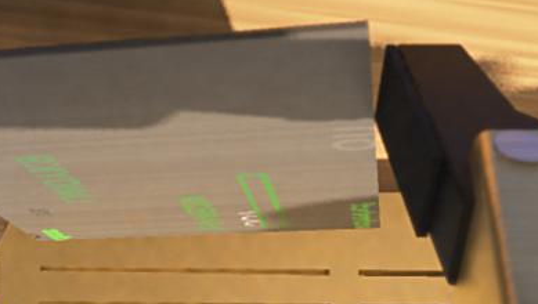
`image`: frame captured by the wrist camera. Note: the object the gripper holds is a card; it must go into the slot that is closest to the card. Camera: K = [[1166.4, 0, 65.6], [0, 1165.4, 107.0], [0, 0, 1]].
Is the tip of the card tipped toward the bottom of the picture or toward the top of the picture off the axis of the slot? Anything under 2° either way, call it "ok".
ok

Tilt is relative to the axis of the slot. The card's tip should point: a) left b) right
a

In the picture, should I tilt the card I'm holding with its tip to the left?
Yes
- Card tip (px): [202, 231]
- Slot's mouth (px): [184, 270]
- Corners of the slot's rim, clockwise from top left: [45, 266], [323, 269], [324, 275], [45, 272]
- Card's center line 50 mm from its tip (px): [138, 151]
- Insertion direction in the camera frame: [0.02, 0.30, 0.95]
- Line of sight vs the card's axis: 14°
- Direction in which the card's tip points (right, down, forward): [0.26, 0.29, 0.92]

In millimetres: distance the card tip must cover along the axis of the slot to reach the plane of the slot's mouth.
Can't tell exactly when looking along the axis: about 27 to 50 mm. A side view would help.
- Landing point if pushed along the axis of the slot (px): [184, 271]
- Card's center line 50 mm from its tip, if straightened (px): [241, 147]
